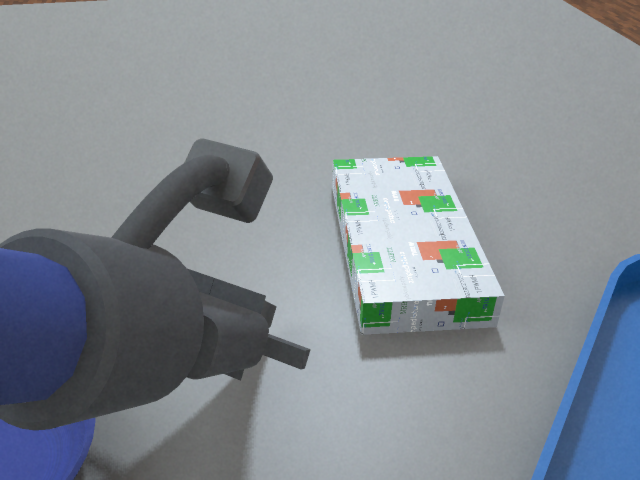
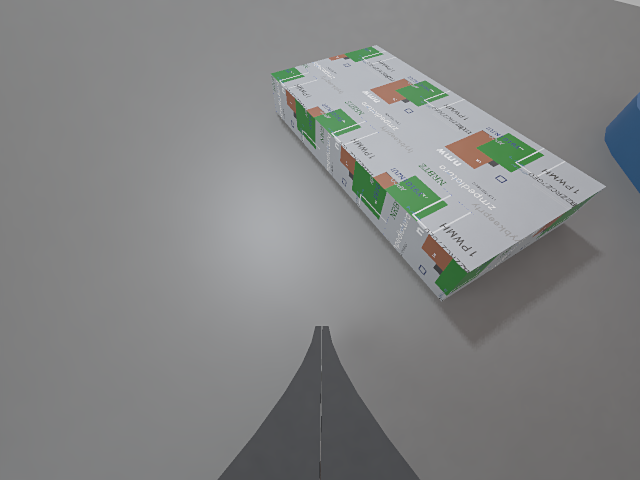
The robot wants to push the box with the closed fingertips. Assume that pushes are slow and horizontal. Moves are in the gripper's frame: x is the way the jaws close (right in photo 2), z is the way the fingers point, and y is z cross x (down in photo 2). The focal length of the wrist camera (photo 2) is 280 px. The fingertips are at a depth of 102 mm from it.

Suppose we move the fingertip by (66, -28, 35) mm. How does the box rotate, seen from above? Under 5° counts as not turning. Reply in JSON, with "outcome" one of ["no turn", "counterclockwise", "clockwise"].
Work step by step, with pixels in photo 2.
The push goes from (321, 339) to (469, 240).
In photo 2, it goes mostly right.
The center of mass is at (400, 139).
The push's line passes below the center of mass.
Pushing right, below the center of mass, turns it counterclockwise.
Answer: {"outcome": "counterclockwise"}
